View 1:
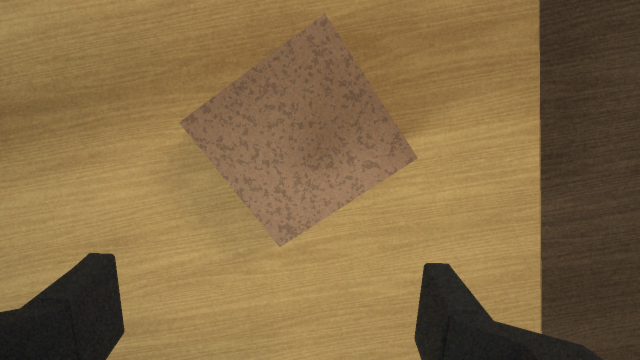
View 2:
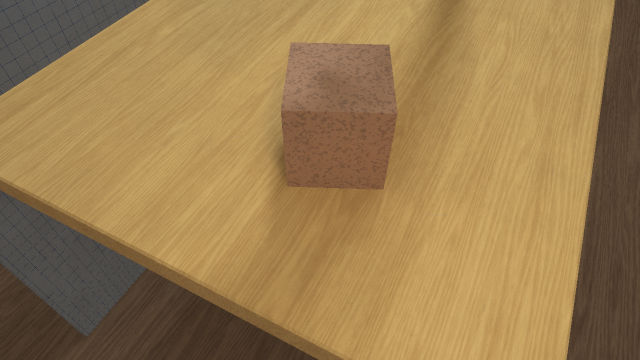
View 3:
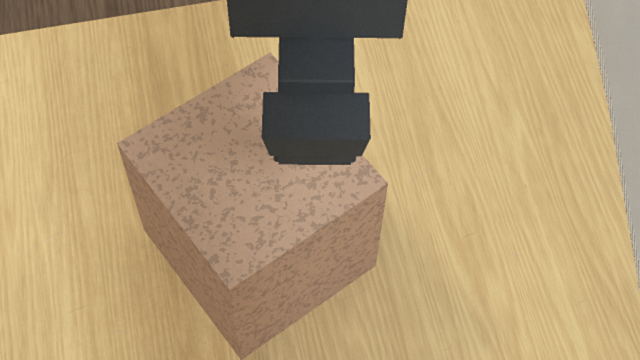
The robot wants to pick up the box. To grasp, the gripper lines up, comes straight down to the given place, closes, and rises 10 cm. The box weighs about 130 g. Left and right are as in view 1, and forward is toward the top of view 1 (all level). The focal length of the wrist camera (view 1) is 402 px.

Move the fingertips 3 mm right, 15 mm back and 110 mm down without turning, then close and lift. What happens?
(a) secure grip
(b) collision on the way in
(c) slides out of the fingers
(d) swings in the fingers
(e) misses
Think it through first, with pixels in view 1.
Open fingertips: (224, 202) and (373, 207)
Their height above the table: 61 mm
Way in: clear.
The fingers overlap it by 20 mm from their tips.
They meet a corner or a slope.
That's too steep for friction to hold.
Answer: c

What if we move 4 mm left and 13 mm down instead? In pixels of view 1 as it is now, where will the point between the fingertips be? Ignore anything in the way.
(262, 273)

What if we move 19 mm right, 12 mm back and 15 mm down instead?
(337, 302)

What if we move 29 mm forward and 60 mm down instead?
(284, 147)

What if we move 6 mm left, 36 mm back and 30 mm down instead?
(266, 334)
